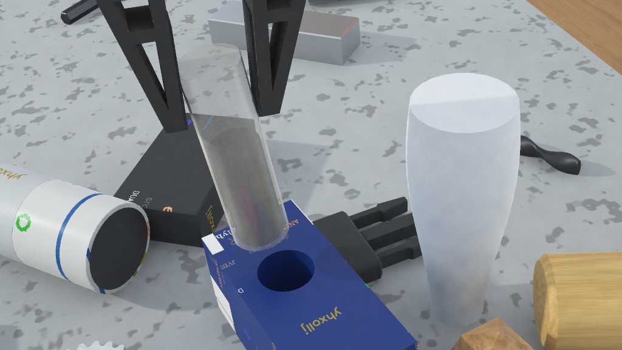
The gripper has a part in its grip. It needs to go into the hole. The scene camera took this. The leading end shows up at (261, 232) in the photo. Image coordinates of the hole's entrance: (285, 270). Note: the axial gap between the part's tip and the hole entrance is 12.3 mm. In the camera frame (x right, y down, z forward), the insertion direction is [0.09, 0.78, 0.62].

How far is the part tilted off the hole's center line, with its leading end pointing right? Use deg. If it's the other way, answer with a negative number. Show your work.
Leading end at (261, 232)
50 mm back along its center line: (218, 94)
If it were straight, that would be at (236, 89)
The difference has a component of 18.4 px left
At about 3.93 px/mm, that's 18.4 / 3.93 = 4.7 mm
Its tail end leans asin(4.7 / 50) = 5° that way, so its leading end points right
Answer: 5
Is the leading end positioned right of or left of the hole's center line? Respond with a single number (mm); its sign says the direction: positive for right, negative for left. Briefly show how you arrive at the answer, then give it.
Leading end at (261, 232), hole at (285, 270)
Gap along the axis ≈ 12.3 mm
Pushed straight in, it lands at (267, 262)
Its miss has a component of 17.2 px left
Scale that way ≈ 3.31 px/mm
Offset = 17.2 / 3.31 = 5.2 mm
Answer: -5.2
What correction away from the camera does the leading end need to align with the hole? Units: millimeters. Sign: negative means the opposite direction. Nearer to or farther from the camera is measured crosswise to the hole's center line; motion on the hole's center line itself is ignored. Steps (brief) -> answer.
Leading end at (261, 232), hole at (285, 270)
Gap along the axis ≈ 12.3 mm
Pushed straight in, it lands at (267, 262)
Its miss has a component of 11.0 px away from the camera
Scale that way ≈ 2.33 px/mm
Offset = 11.0 / 2.33 = 4.7 mm
Answer: -4.7
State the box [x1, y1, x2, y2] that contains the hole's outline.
[257, 249, 314, 291]
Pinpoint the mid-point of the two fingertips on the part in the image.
(221, 114)
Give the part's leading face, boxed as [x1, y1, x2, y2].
[236, 215, 286, 251]
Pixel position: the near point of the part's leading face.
(264, 250)
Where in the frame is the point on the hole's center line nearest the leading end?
(281, 240)
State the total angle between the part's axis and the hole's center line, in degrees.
5 deg
